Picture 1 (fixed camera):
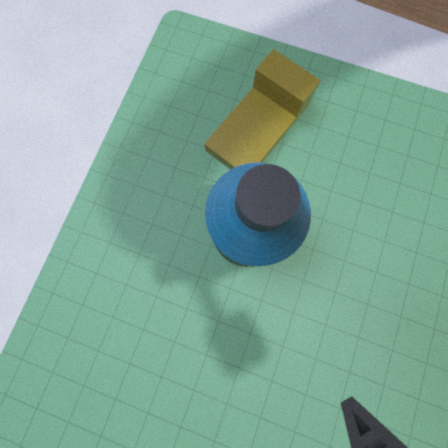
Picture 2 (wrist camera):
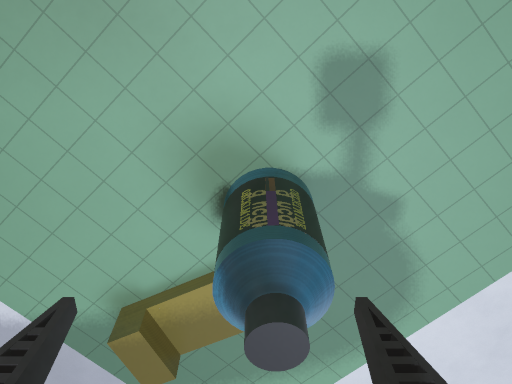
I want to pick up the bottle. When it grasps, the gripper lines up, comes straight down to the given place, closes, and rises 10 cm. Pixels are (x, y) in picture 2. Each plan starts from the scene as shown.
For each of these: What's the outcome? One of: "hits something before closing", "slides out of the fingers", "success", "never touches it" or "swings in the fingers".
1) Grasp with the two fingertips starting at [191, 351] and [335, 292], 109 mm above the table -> success
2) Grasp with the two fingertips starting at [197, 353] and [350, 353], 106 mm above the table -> never touches it
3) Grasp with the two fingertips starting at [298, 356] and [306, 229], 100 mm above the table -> slides out of the fingers
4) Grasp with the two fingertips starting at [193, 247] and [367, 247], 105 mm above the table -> never touches it
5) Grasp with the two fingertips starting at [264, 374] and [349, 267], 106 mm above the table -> slides out of the fingers
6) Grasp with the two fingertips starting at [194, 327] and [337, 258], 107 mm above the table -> slides out of the fingers
